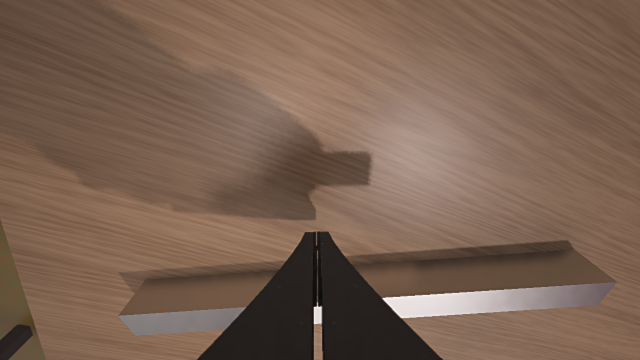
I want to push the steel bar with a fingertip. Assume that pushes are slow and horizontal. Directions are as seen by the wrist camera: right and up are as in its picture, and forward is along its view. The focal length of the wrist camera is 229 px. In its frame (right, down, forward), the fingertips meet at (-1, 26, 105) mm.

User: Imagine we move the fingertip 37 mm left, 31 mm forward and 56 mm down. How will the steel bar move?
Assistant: It slides, and turns counterclockwise by about 15° (seen from above).
